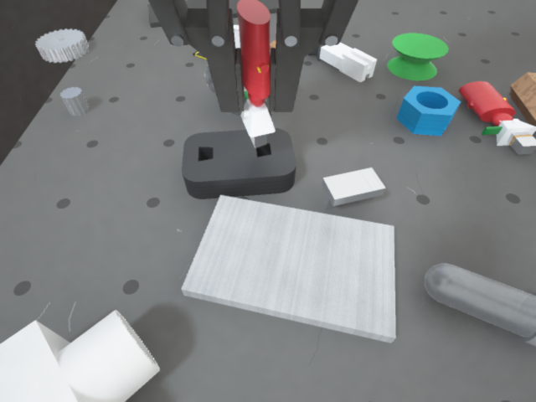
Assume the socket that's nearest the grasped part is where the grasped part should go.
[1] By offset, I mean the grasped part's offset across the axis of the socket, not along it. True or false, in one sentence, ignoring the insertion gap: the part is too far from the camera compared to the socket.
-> False, it is not too far from the camera.

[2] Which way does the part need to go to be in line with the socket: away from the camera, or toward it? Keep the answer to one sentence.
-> It needs to go away from the camera.

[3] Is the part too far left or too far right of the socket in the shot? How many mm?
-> Left, 2.9 mm

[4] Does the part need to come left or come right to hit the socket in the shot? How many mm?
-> Right, 2.9 mm

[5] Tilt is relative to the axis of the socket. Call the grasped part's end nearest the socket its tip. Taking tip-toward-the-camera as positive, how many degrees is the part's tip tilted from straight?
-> -2 degrees

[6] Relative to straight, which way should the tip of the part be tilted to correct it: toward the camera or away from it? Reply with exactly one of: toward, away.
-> toward

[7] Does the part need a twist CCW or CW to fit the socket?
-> It needs a 12° twist CW.

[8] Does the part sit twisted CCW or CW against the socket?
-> It sits twisted 12° CCW.
